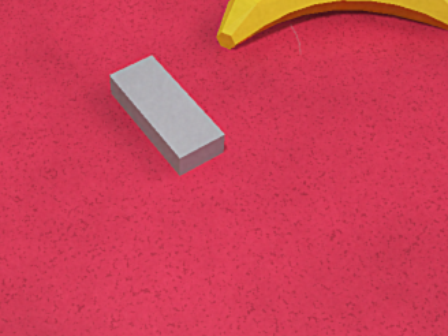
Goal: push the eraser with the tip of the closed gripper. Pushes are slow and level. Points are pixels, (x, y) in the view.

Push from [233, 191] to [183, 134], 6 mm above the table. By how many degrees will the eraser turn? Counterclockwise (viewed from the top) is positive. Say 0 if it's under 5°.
0
